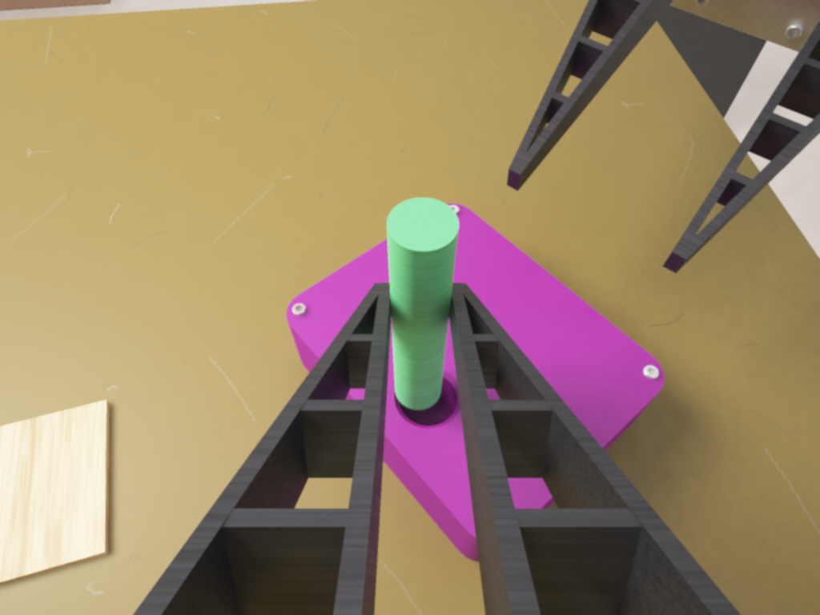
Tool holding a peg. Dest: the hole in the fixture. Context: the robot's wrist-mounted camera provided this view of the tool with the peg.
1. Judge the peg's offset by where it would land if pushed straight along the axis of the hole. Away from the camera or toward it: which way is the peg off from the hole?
away
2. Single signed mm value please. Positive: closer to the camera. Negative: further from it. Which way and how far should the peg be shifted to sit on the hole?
1.1
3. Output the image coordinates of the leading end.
[418, 388]
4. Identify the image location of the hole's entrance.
[428, 396]
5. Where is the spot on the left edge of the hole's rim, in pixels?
[398, 395]
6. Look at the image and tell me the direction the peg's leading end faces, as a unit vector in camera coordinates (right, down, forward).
[0.00, 0.56, 0.83]
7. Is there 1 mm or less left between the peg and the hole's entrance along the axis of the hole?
no
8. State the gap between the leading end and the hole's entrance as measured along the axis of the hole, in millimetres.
2.7
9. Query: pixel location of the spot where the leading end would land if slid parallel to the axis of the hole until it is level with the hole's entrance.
[418, 392]
